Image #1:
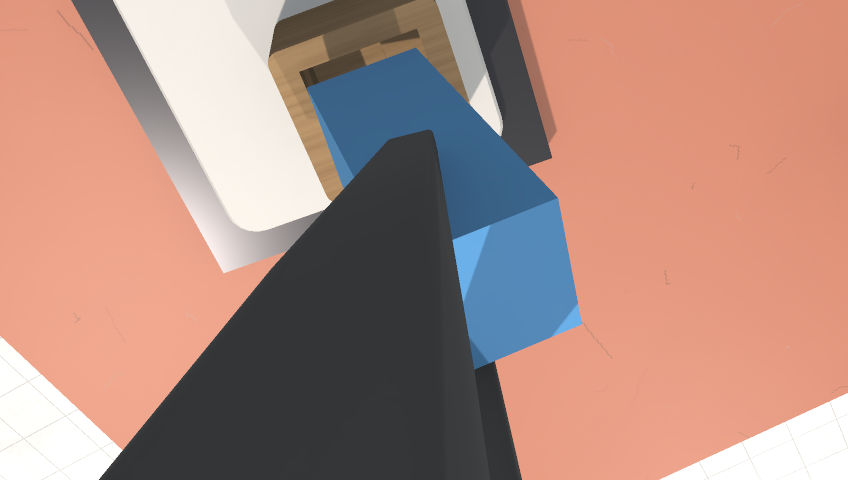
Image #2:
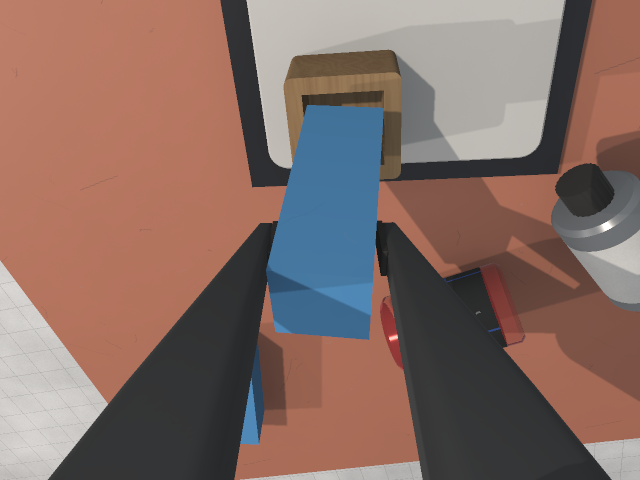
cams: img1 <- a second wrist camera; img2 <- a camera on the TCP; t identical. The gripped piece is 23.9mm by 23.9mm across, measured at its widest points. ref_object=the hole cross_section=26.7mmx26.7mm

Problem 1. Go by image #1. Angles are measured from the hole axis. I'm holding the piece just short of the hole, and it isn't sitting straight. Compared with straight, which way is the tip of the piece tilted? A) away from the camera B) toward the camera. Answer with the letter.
B
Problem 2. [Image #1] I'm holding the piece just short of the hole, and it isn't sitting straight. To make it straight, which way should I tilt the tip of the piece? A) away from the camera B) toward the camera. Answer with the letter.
A
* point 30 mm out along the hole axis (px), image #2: (343, 173)
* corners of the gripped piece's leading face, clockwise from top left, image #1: (306, 87), (415, 47), (442, 146), (342, 185)
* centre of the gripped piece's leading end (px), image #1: (377, 118)
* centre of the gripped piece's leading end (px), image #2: (345, 138)
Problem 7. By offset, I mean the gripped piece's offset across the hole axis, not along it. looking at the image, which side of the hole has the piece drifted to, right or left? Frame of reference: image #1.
left
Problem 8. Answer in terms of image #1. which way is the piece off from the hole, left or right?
left
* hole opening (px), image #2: (344, 131)
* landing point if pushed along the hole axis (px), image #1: (376, 106)
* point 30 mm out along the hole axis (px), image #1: (388, 162)
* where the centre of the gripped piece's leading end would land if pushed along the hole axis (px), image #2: (345, 129)
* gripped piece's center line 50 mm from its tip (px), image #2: (328, 249)
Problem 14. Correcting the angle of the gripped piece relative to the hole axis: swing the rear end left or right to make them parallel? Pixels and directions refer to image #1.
left
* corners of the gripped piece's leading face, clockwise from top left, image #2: (307, 104), (383, 107), (379, 169), (310, 165)
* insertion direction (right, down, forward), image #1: [-0.10, -0.49, 0.86]
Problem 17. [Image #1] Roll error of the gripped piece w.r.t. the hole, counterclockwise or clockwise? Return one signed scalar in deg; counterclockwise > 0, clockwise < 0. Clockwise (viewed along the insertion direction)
-4
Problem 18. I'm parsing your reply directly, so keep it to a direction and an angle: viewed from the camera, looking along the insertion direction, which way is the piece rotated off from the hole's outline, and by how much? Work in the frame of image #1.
clockwise 4°
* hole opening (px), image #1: (379, 106)
